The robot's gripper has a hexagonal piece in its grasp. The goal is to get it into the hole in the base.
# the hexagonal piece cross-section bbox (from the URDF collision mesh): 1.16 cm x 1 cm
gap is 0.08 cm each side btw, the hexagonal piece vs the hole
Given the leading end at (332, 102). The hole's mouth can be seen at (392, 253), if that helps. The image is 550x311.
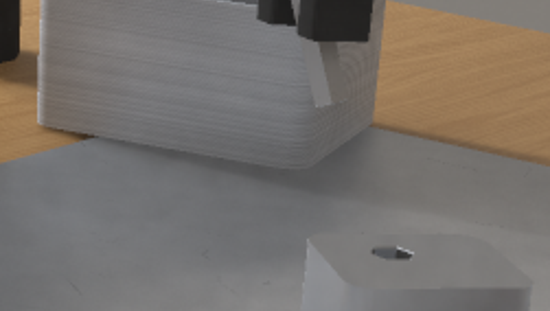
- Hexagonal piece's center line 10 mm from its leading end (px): (324, 69)
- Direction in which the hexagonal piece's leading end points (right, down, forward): [0.21, 0.95, 0.23]
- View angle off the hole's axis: 73°
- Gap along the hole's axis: 41.2 mm
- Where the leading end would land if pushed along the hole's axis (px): (319, 236)
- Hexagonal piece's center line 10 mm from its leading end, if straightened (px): (335, 69)

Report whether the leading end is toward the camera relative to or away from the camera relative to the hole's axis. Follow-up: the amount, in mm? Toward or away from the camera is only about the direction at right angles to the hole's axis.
Away, 8.3 mm

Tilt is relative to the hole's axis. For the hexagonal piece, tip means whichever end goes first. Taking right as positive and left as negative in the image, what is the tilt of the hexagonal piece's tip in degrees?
19°

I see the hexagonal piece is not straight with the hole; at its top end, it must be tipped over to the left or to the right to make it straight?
It must be tipped to the right.

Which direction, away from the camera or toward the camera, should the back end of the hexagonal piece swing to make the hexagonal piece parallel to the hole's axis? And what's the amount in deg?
Toward, 8°

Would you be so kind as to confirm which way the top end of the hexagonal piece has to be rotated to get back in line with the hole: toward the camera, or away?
Toward
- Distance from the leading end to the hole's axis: 23.9 mm
